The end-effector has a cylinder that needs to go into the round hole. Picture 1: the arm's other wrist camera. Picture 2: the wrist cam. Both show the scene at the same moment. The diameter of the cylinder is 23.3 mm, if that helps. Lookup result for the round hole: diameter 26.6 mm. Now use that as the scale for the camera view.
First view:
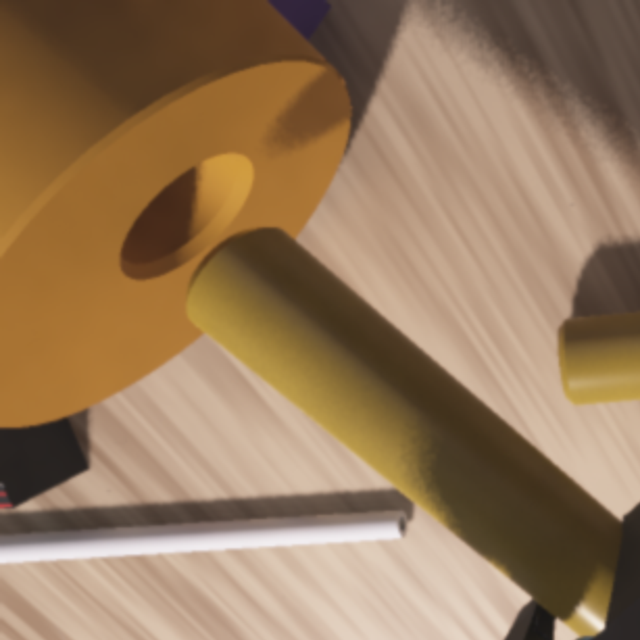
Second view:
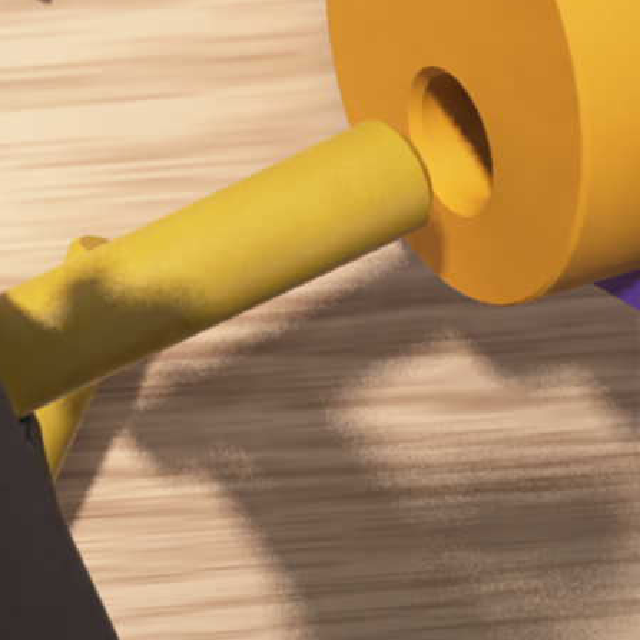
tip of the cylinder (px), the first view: (232, 270)
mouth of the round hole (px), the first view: (190, 218)
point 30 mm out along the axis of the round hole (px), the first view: (329, 336)
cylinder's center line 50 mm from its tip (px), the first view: (450, 452)
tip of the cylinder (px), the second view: (399, 171)
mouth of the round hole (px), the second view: (446, 142)
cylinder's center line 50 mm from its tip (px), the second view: (162, 283)
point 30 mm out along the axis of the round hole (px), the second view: (296, 193)
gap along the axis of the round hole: 1.2 cm
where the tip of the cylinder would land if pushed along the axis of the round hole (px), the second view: (462, 150)
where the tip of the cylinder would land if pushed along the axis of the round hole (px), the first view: (171, 219)
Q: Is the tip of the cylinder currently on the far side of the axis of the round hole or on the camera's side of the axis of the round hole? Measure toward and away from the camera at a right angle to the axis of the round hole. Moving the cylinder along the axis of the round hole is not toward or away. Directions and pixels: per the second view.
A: camera's side
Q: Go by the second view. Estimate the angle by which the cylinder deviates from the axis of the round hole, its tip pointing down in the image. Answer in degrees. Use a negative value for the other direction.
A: -7
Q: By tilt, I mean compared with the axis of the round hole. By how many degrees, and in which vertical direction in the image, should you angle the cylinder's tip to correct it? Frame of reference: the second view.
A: 7° down
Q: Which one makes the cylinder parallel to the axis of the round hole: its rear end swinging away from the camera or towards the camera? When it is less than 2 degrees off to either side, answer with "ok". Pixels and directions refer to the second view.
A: away
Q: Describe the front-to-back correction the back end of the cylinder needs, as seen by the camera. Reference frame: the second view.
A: Leaning away from the camera
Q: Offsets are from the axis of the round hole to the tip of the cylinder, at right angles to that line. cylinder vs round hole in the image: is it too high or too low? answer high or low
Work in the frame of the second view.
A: low
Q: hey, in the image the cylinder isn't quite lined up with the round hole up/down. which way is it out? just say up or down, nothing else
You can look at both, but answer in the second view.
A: down
